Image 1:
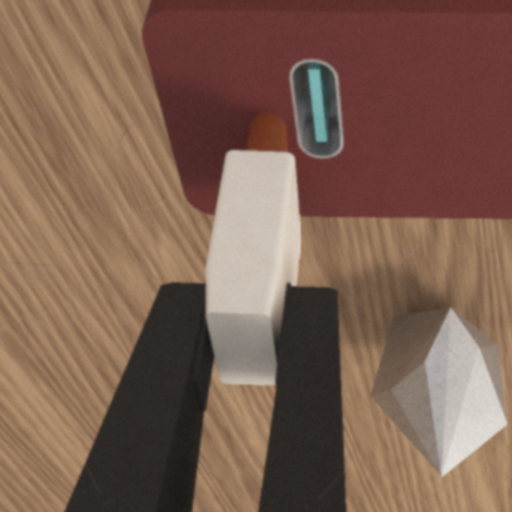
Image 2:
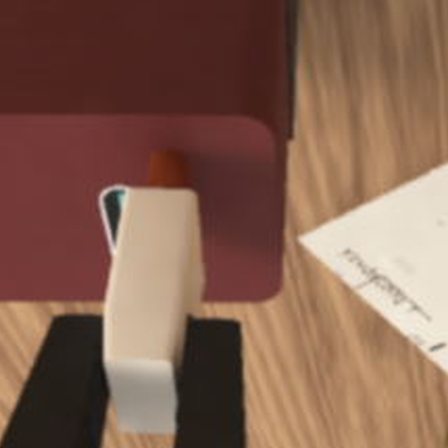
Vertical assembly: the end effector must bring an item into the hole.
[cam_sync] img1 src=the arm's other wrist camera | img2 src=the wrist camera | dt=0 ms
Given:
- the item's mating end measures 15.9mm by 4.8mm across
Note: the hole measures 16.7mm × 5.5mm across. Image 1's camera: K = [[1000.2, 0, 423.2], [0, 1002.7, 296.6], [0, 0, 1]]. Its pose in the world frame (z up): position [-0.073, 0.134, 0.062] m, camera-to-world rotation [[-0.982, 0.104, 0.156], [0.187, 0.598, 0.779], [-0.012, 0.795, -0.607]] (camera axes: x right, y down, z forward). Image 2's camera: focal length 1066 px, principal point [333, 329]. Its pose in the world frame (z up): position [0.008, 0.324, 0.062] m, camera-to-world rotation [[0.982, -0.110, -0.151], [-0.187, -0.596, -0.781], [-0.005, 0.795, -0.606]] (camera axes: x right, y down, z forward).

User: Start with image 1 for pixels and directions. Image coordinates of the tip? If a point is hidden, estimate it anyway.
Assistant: [271, 154]

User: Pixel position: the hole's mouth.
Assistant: [317, 111]

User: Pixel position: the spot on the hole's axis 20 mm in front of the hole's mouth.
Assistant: [304, 223]

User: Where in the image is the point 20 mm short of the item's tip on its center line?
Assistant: [256, 265]

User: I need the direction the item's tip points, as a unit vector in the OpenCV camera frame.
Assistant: [0.01, -0.80, 0.61]

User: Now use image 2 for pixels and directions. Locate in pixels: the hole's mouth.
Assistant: [129, 230]

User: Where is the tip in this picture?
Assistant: [173, 191]

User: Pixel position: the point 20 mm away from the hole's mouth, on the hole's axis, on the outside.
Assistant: [110, 346]

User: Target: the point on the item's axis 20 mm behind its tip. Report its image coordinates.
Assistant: [156, 308]

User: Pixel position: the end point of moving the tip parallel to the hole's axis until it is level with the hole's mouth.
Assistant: [173, 190]

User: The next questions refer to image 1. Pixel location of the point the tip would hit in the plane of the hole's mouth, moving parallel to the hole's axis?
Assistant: [271, 153]

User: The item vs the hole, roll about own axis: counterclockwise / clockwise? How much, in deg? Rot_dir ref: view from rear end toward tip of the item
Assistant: 2.2° clockwise

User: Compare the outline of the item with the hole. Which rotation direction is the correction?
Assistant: Counterclockwise

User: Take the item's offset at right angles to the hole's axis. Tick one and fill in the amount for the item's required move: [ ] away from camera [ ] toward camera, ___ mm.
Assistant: Toward camera, 9.2 mm

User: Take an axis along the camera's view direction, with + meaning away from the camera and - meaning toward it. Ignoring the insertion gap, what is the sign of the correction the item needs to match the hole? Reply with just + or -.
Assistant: -

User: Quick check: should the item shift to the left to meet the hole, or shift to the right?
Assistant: It should shift to the right.

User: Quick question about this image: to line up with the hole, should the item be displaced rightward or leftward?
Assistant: It should be displaced rightward.
